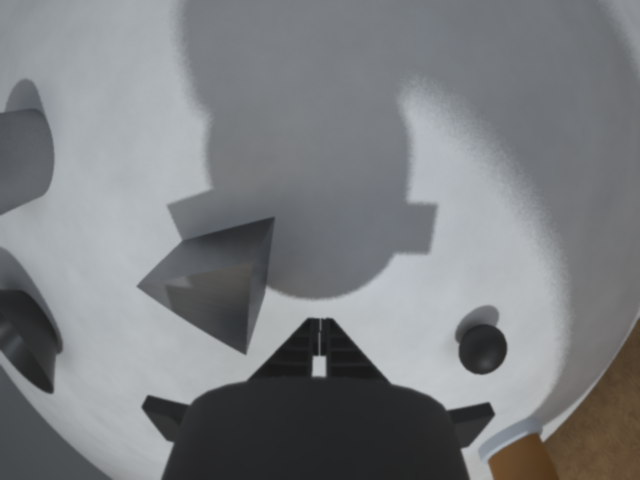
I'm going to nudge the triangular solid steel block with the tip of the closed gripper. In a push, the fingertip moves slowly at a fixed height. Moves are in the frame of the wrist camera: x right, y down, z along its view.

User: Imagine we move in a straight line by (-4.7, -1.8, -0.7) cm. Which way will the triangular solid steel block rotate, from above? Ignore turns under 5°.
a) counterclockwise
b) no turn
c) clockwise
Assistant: c

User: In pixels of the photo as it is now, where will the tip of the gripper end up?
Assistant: (207, 283)

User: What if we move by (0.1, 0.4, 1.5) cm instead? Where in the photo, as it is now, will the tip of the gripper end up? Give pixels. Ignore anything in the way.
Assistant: (322, 323)

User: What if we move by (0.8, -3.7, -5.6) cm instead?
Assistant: (354, 240)
